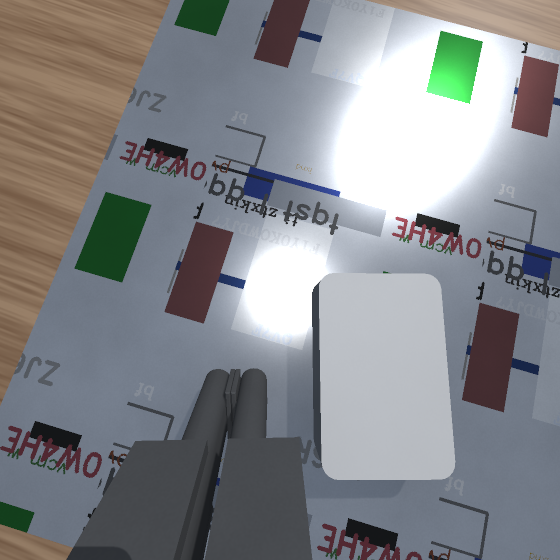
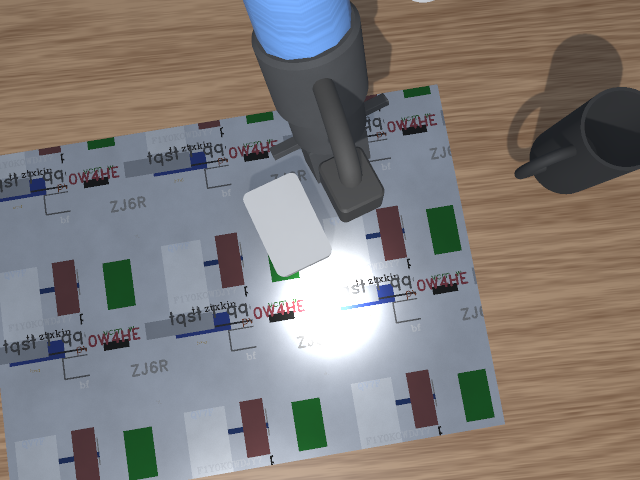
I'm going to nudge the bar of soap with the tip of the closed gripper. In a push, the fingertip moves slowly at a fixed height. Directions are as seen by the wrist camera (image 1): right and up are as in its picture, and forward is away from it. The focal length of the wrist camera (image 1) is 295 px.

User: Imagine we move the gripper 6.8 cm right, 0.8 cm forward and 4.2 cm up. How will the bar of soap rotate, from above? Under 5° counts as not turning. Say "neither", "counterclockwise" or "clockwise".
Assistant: clockwise

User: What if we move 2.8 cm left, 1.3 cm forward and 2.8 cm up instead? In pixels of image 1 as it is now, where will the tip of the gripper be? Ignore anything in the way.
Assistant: (185, 326)

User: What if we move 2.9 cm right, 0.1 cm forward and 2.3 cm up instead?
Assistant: (298, 340)
